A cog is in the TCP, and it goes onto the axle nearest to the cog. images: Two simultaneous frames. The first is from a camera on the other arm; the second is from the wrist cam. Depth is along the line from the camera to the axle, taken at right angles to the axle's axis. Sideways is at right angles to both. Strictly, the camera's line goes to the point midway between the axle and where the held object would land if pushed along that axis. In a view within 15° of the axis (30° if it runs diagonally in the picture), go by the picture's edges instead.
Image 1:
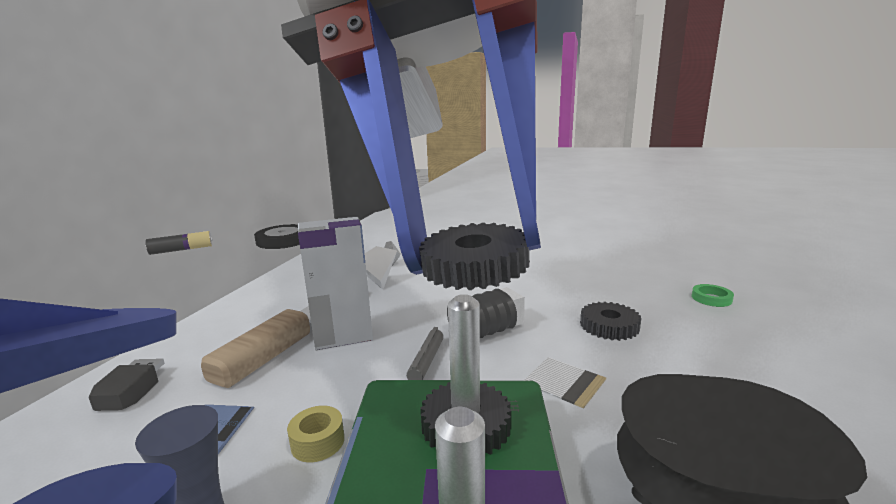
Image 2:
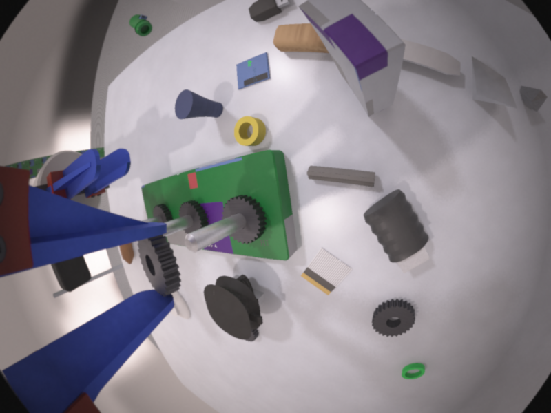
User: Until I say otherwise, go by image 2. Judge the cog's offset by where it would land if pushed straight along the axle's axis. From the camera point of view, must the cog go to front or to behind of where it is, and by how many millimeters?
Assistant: To front, 6.4 mm

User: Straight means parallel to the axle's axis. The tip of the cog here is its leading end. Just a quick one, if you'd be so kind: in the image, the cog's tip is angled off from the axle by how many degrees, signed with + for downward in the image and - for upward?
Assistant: +5°

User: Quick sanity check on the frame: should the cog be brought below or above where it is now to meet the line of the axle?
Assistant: Above

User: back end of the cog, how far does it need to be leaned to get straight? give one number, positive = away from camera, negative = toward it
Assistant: -2°
